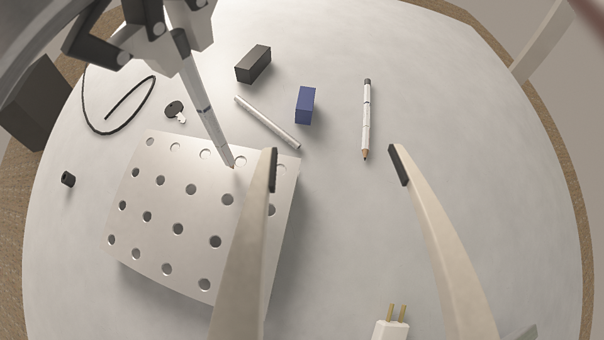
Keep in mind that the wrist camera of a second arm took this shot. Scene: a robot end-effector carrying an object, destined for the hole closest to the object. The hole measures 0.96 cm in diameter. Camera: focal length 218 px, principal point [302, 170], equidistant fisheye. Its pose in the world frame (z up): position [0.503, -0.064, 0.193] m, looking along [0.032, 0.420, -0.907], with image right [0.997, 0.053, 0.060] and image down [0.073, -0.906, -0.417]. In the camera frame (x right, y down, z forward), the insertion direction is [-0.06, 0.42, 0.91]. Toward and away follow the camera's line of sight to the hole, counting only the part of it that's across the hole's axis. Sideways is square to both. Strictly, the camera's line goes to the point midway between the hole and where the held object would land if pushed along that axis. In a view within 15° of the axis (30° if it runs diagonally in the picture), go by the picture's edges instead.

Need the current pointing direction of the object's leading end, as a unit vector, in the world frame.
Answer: [0.00, 0.00, -1.00]
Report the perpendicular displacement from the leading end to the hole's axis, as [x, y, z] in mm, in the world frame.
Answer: [4.4, 8.1, 0.0]
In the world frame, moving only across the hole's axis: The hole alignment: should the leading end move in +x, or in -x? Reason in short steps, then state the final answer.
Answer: Move right ≈ 8.1 mm, along [0.84, 0.54, 0.00]
Move away from the camera ≈ 4.4 mm, along [-0.54, 0.84, 0.00]
x: 8.1 × 0.84 + 4.4 × -0.54 = 4.4 mm
Answer: +x
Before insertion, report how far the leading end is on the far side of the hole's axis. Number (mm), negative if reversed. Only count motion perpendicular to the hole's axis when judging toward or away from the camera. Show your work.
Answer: Leading end at [233, 168], hole at [240, 161]
Gap along the axis ≈ 1.7 mm
Pushed straight in, it lands at [233, 169]
Its miss has a component of 4.5 px toward the camera
Scale that way ≈ 1.02 px/mm
Offset = 4.5 / 1.02 = 4.4 mm
Answer: -4.4
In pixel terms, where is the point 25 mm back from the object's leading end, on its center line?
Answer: [226, 154]
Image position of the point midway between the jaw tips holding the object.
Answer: [182, 55]
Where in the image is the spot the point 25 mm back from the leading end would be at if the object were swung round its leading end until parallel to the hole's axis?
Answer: [226, 154]
